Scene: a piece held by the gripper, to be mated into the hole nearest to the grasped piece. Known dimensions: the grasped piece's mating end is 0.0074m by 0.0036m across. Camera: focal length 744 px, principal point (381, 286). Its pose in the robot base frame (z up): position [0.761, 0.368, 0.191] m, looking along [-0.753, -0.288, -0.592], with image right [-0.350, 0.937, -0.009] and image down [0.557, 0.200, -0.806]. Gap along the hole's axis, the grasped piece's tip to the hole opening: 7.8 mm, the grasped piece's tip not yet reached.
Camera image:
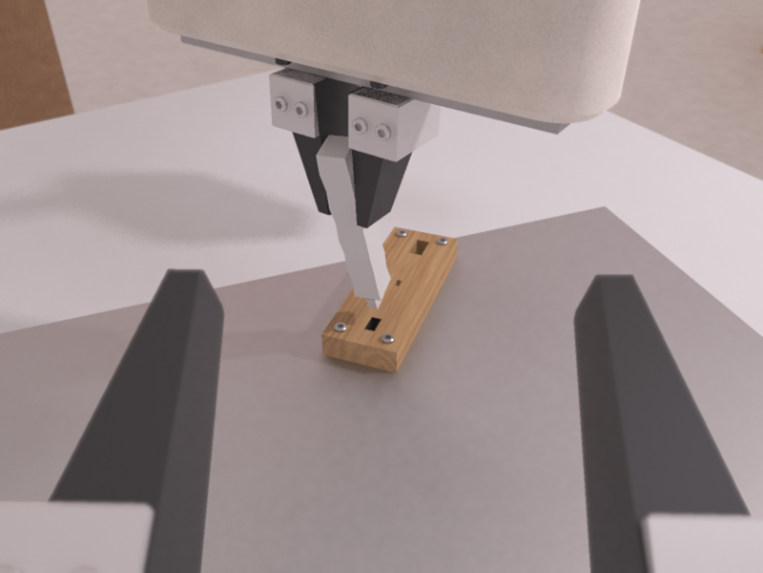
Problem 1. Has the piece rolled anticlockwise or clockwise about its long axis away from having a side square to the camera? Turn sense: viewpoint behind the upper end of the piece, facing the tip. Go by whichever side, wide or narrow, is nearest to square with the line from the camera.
clockwise

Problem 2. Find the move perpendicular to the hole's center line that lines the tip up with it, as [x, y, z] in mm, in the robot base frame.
[4.0, 0.0, 0.0]

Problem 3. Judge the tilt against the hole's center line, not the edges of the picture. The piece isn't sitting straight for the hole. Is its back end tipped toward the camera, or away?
Toward

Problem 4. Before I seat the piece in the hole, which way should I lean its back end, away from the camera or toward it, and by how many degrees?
Away from the camera, by 11.6 degrees.

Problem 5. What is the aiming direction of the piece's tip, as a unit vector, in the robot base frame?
[-0.24, 0.07, -0.97]

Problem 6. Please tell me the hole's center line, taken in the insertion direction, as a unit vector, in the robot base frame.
[0.00, 0.00, -1.00]

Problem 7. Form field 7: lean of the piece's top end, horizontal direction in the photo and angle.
Left, 9.0°

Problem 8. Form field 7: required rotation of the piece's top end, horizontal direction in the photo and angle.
Right, 9.0°

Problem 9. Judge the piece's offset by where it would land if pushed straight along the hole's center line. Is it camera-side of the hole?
No.

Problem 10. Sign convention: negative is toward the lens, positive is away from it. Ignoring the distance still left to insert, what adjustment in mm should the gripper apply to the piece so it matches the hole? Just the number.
-4

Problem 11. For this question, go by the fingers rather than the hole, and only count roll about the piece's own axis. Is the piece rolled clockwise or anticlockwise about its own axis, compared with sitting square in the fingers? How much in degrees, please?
12.5 deg anticlockwise
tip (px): (376, 301)
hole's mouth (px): (373, 324)
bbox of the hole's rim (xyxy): [364, 316, 381, 331]
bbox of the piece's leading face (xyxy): [368, 293, 384, 310]
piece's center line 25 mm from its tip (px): (364, 256)
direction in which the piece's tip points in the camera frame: [0.16, 0.66, 0.73]
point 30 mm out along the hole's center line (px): (371, 259)
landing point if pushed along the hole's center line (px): (376, 317)
